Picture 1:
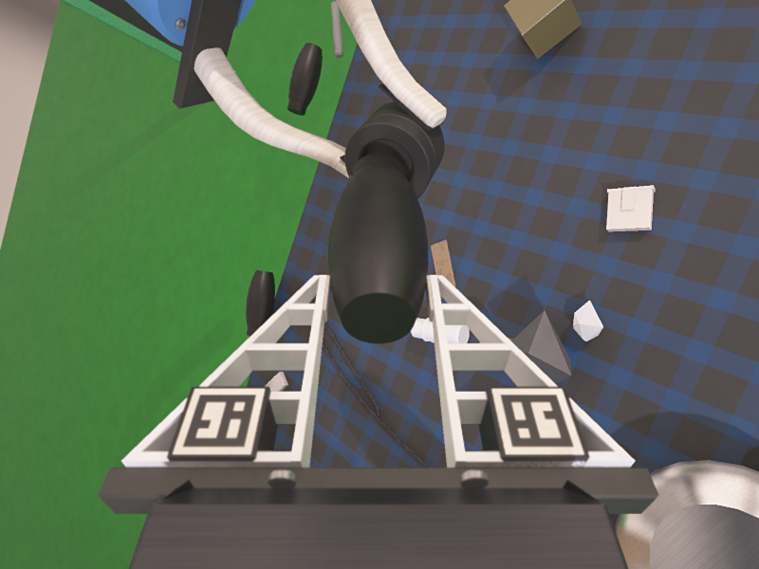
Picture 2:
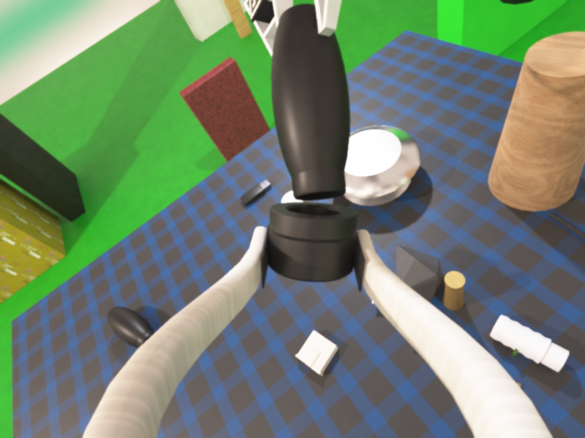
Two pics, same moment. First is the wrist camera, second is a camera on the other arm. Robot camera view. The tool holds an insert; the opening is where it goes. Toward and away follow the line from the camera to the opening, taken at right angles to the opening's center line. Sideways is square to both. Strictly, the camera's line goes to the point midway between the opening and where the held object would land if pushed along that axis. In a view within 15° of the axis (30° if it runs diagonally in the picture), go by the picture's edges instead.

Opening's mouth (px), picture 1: [385, 167]
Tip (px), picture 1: [378, 177]
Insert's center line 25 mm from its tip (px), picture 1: [378, 214]
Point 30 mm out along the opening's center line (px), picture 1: [357, 206]
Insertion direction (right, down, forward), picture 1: [0.34, -0.63, 0.70]
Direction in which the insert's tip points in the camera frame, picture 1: [0.00, -0.68, 0.73]
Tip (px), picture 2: [319, 196]
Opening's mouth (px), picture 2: [314, 209]
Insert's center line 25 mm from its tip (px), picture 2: [313, 135]
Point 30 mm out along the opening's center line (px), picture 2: [319, 132]
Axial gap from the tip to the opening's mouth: 5 mm
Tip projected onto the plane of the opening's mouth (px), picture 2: [318, 209]
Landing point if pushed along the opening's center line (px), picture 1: [383, 171]
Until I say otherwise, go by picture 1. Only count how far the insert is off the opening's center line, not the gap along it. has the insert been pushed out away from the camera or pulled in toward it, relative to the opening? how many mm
pushed out away from the camera, 2 mm
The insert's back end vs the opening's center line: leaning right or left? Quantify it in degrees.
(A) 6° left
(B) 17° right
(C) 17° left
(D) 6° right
B
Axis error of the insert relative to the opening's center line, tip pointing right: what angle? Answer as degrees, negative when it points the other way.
-17
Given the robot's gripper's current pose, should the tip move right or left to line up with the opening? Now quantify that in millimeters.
0 mm
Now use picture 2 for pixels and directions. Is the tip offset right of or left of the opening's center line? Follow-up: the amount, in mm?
2 mm right
